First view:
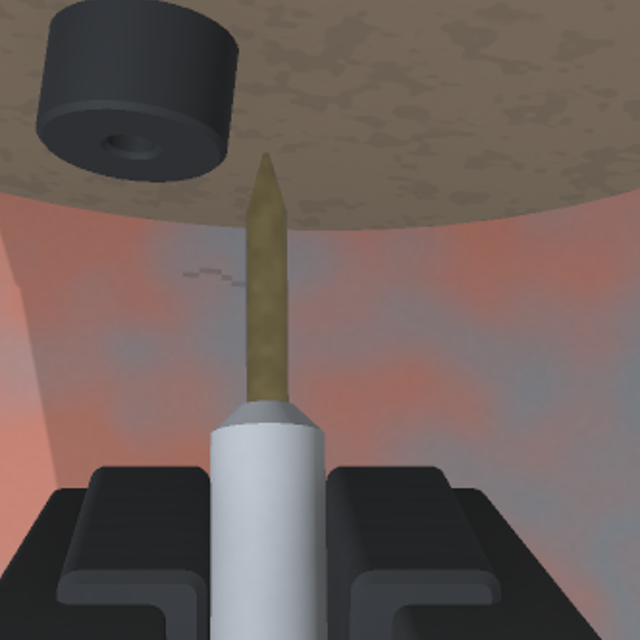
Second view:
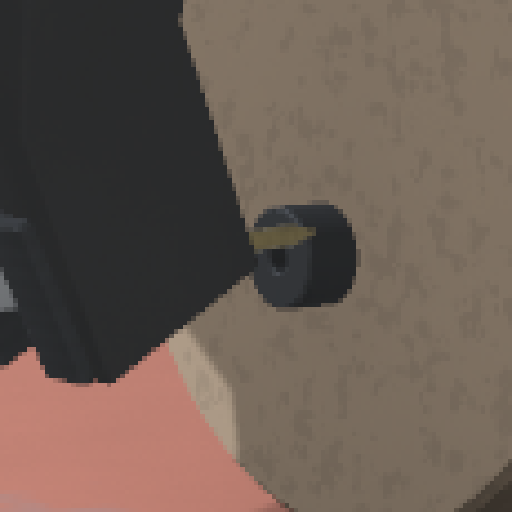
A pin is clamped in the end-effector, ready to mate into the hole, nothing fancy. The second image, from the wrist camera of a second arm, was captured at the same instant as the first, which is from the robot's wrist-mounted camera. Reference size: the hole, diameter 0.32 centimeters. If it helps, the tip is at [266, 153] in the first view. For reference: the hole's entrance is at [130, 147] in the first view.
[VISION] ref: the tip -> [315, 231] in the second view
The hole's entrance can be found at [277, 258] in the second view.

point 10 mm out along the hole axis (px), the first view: [111, 296]
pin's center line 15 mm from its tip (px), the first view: [267, 394]
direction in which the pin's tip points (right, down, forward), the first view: [0.00, -0.98, 0.20]
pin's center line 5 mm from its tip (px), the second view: [283, 236]
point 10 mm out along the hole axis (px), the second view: [208, 265]
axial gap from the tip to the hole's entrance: 1.3 mm
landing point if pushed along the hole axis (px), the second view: [323, 230]
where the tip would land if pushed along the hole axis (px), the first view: [268, 133]

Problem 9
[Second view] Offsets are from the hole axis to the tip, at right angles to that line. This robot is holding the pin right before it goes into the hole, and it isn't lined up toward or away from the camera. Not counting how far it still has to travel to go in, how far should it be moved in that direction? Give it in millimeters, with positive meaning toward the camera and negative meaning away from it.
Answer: -9.3 mm

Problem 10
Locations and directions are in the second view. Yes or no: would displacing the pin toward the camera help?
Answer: No

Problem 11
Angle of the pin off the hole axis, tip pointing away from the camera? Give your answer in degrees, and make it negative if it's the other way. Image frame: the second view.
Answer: +6

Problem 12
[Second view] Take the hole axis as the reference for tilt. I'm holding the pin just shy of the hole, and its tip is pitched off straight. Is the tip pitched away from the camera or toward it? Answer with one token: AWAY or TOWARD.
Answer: AWAY
